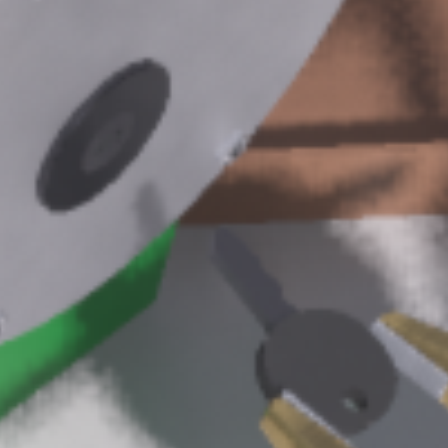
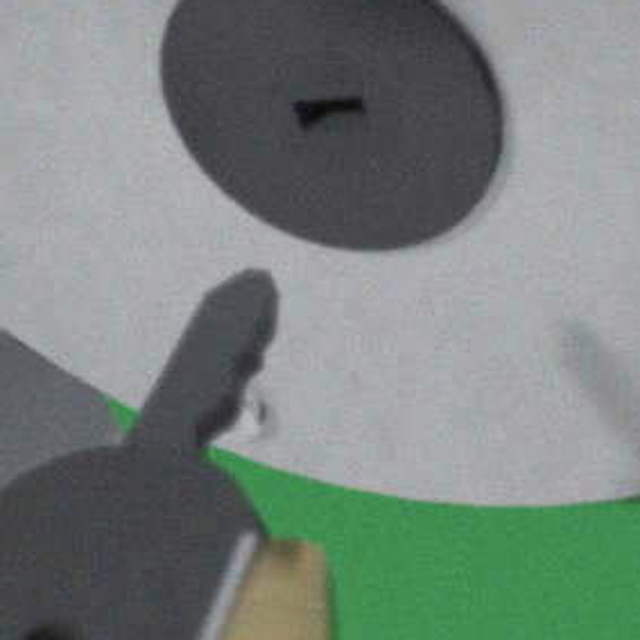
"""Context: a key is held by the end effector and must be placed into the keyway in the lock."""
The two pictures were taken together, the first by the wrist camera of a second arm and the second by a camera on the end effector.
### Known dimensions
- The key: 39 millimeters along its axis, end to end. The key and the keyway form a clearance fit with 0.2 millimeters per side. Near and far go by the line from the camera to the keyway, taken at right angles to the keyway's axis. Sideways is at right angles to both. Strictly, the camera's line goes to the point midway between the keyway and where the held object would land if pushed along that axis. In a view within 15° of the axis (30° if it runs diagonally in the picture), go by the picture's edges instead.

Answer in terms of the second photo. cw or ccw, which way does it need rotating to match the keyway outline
ccw
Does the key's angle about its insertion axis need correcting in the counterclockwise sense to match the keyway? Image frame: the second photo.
Yes.
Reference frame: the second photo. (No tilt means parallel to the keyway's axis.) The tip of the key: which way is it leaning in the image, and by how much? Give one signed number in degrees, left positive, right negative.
-2°
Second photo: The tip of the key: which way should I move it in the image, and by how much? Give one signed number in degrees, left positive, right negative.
2°
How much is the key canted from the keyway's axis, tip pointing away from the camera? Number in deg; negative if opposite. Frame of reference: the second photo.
-13
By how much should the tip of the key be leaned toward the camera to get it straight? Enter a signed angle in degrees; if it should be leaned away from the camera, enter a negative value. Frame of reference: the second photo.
-13°
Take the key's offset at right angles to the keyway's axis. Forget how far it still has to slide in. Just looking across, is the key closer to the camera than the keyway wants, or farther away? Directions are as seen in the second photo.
farther away
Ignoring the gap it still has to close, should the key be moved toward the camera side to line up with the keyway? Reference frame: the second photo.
Yes
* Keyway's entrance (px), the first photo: (108, 141)
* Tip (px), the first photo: (216, 232)
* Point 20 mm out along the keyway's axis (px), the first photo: (198, 213)
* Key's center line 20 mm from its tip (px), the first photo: (291, 329)
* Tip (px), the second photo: (263, 281)
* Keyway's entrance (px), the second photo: (332, 114)
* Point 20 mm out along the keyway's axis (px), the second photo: (271, 239)
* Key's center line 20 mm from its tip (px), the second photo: (158, 480)
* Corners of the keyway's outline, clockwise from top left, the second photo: (291, 101), (362, 96), (372, 127), (302, 132)
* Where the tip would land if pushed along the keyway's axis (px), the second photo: (337, 127)
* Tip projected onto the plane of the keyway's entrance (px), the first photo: (107, 146)
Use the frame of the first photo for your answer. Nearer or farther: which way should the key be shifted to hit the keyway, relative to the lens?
Nearer
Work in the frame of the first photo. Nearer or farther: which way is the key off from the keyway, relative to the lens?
Farther
